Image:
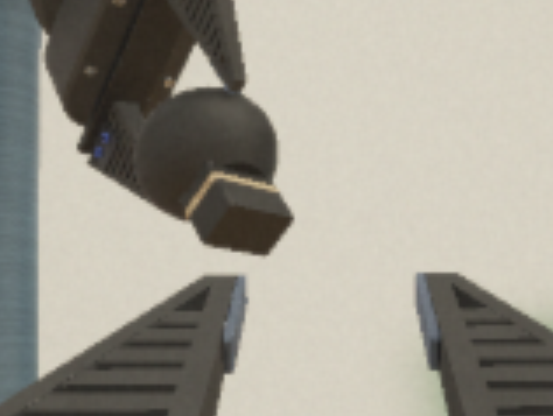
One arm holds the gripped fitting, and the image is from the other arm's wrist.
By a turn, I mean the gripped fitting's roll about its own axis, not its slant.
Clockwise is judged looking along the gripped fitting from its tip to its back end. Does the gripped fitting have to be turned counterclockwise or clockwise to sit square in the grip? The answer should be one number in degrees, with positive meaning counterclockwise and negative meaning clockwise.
8

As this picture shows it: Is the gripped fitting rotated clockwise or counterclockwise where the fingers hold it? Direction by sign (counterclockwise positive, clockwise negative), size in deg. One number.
-8
